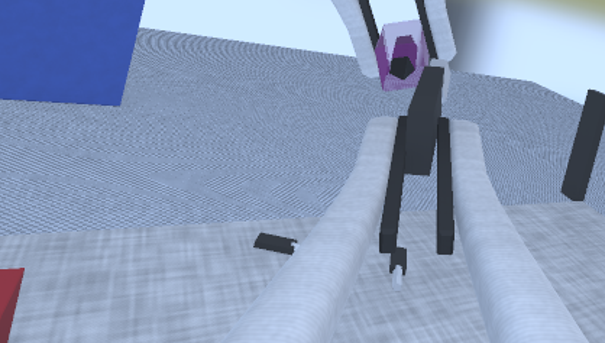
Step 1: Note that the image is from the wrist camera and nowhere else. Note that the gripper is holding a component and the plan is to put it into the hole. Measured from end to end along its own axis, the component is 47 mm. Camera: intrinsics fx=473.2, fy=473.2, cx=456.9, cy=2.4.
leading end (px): [438, 69]
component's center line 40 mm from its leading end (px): [422, 128]
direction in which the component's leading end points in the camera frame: [0.04, -0.15, 0.99]
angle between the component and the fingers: 7 deg
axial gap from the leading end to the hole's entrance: 5 mm
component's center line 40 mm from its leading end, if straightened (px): [440, 151]
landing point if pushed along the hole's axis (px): [438, 62]
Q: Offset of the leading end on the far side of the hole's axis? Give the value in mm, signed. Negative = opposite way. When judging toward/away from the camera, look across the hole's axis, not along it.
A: -2
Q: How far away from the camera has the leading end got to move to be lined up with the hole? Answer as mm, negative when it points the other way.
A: 2
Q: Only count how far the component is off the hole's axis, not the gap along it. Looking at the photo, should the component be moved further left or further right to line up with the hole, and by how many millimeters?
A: Further left, 10 mm
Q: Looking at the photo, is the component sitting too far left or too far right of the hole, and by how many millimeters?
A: Too far right, 10 mm
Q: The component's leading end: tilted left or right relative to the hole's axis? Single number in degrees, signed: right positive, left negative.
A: 5
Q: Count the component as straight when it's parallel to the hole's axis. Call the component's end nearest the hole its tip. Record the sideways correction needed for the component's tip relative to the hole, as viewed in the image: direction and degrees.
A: Left, 5°
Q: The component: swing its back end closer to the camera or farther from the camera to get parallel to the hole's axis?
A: farther
